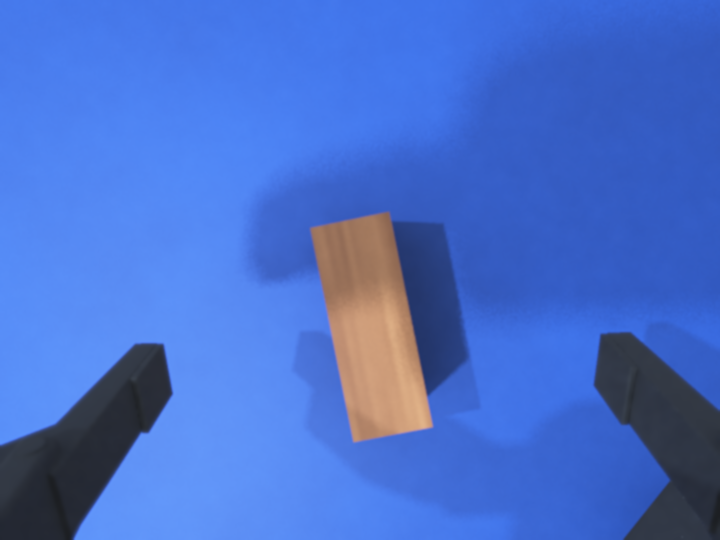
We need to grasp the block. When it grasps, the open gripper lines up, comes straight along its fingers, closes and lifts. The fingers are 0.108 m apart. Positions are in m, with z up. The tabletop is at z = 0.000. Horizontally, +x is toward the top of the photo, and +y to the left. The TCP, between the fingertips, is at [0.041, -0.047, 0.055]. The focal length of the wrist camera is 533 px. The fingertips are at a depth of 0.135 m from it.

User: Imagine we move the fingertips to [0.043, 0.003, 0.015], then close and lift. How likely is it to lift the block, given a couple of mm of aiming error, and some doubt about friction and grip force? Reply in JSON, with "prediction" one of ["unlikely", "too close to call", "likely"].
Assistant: {"prediction": "unlikely"}
